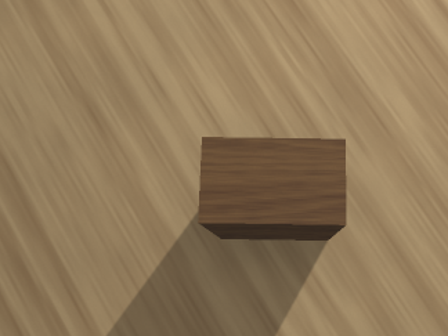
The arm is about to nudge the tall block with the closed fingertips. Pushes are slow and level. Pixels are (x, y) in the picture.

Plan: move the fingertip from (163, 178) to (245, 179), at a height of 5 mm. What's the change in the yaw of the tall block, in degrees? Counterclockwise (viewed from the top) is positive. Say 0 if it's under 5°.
-18
